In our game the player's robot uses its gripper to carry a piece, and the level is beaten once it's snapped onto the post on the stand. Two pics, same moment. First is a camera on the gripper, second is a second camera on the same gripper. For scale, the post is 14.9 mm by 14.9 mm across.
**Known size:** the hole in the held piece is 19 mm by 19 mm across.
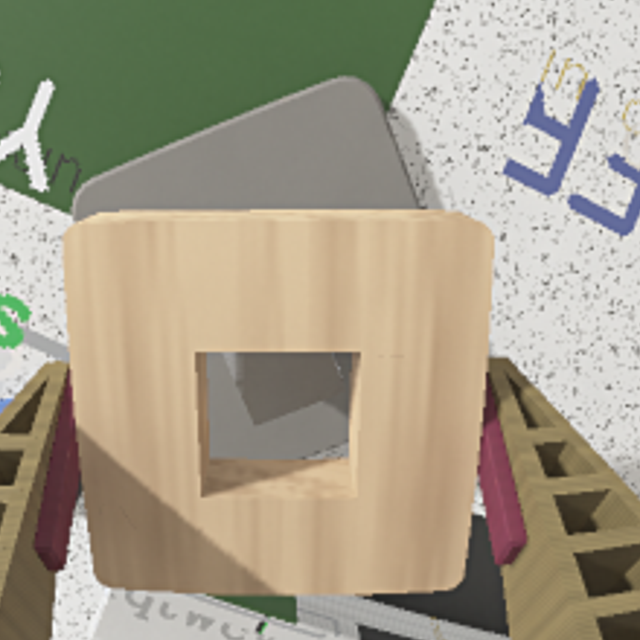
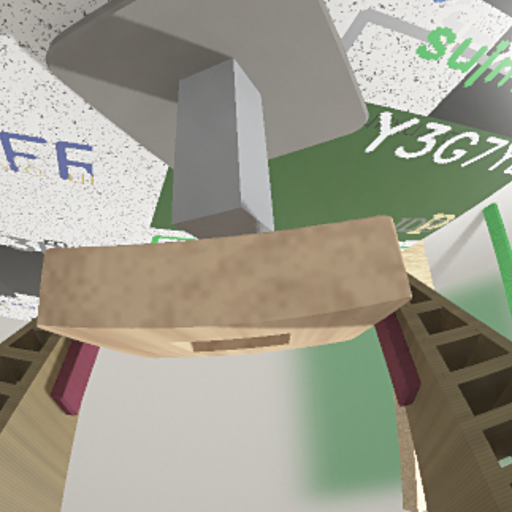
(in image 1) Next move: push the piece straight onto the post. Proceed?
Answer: Not yet. Twist the piece 22 deg anticlockwise, as seen from its tail end. Then slide it straight on.
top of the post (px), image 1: (282, 365)
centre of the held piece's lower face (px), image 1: (279, 395)
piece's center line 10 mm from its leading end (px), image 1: (278, 424)
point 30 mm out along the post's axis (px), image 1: (290, 449)
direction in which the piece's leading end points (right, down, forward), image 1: [0.03, -0.18, 0.98]
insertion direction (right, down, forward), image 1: [0.00, -0.16, 0.99]
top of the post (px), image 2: (224, 229)
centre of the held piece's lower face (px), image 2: (230, 284)
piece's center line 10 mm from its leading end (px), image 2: (234, 338)
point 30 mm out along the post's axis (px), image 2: (231, 385)
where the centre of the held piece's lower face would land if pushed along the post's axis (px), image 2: (228, 228)
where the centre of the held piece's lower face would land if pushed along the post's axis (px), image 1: (277, 368)
